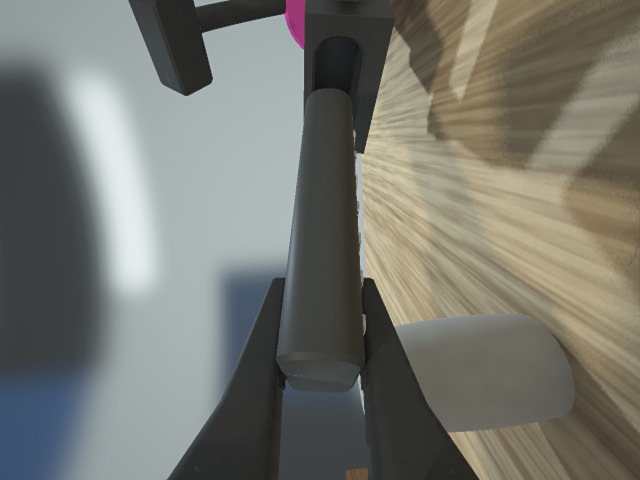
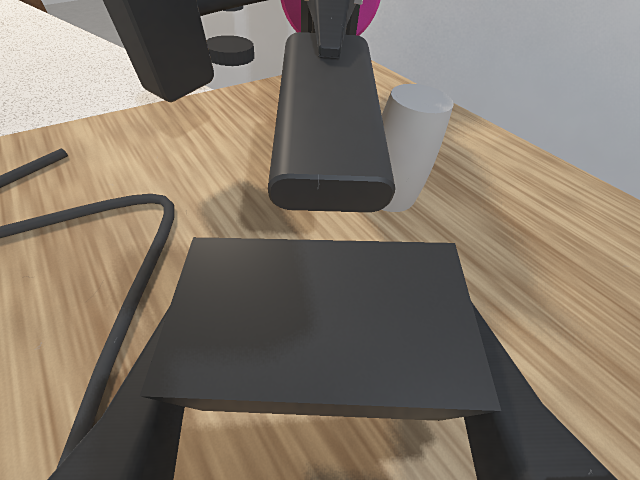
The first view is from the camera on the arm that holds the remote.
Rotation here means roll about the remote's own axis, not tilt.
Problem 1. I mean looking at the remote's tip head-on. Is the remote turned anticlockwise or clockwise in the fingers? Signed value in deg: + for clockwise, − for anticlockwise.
0

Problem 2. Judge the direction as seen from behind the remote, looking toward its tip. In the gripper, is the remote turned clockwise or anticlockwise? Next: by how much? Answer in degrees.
0 deg
